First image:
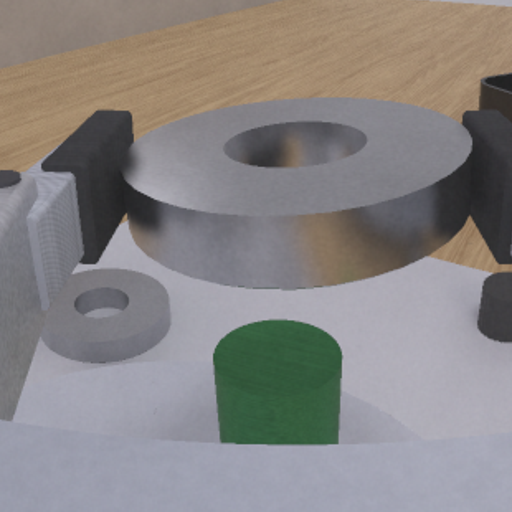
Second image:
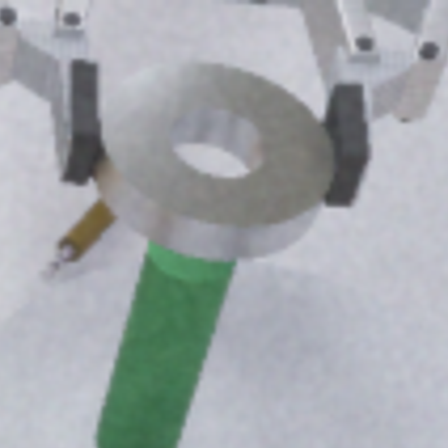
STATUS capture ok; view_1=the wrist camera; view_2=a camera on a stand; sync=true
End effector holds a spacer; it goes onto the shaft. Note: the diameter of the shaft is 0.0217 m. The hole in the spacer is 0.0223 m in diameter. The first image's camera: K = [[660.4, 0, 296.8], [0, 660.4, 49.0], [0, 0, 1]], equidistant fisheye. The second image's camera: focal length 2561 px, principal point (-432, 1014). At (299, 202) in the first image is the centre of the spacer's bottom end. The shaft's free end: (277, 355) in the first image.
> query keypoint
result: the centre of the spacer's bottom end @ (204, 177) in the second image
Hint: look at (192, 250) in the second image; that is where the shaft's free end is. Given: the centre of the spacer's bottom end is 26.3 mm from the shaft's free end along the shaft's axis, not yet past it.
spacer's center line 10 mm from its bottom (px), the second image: (217, 143)
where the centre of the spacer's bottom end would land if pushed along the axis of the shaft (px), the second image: (178, 265)
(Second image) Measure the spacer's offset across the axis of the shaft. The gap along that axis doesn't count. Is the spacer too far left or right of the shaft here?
left
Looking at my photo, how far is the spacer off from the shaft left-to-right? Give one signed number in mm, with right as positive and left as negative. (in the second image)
-2.2 mm
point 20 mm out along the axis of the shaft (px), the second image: (212, 183)
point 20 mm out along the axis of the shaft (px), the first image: (276, 254)
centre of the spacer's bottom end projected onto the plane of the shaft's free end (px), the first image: (299, 335)
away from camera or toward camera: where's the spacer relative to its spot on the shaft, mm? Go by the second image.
toward camera, 6.4 mm
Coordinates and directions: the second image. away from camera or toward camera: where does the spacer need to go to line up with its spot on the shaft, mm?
away from camera, 6.4 mm
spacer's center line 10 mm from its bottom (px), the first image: (295, 143)
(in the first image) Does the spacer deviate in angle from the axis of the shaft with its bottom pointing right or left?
right
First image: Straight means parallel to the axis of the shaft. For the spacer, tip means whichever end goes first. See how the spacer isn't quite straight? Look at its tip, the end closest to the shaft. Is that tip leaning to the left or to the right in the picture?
Right
